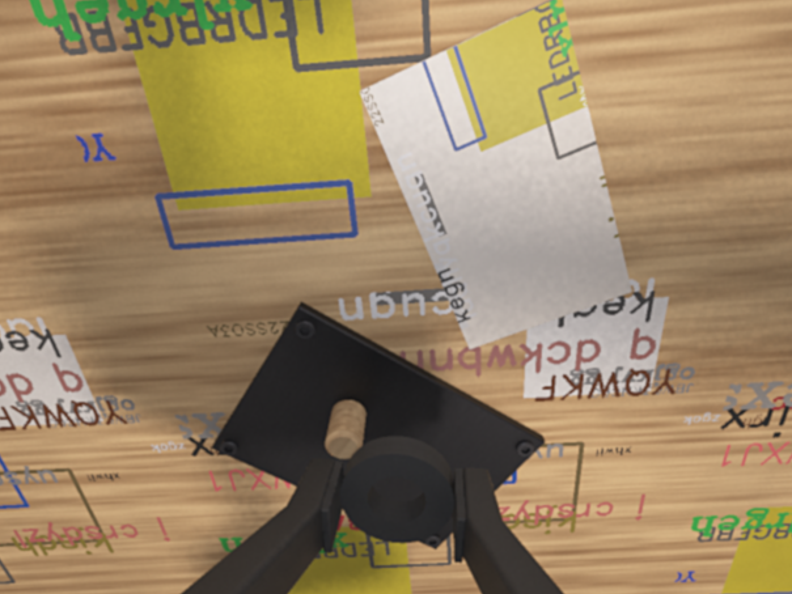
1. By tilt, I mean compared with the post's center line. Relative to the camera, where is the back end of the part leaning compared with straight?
Toward the camera
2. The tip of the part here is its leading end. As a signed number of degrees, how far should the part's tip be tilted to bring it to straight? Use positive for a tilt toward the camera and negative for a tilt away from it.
+4°
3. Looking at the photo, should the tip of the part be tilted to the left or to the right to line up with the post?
To the left.
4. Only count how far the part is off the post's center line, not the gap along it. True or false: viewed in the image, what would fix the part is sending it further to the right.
False
